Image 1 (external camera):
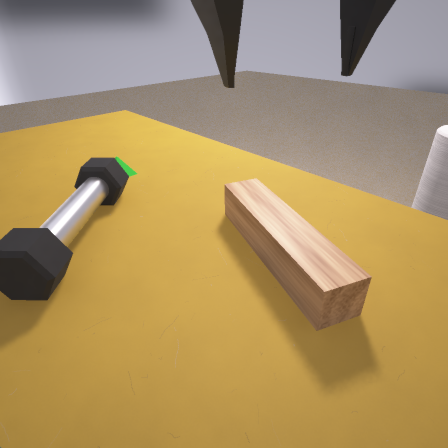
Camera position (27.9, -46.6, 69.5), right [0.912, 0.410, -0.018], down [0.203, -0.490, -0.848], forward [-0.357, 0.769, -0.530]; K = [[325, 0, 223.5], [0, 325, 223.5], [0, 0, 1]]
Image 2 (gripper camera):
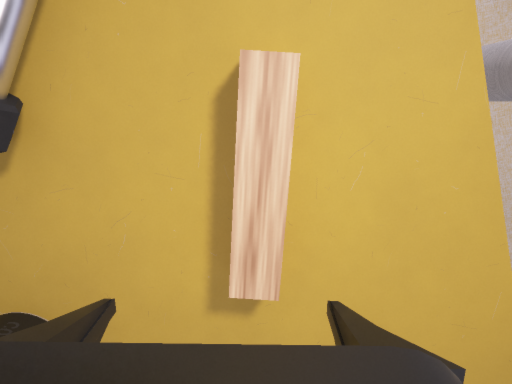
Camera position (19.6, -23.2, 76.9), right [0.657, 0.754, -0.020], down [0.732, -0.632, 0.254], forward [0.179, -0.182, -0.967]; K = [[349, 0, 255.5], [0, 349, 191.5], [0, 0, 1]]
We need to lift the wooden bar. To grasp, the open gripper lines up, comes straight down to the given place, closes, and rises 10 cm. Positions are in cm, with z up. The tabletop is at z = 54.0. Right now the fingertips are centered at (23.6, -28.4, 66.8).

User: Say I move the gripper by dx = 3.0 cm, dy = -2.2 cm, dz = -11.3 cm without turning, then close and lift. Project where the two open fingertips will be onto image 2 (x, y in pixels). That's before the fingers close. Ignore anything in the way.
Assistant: (194, 258) and (297, 258)

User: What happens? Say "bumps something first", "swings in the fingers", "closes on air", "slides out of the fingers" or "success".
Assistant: success

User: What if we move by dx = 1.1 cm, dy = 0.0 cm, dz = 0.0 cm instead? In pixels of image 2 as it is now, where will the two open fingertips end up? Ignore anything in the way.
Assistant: (140, 327) and (348, 330)

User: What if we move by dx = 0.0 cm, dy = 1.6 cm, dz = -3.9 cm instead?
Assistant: (178, 231) and (340, 232)

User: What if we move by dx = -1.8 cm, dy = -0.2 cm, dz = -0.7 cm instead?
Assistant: (81, 259) and (284, 260)
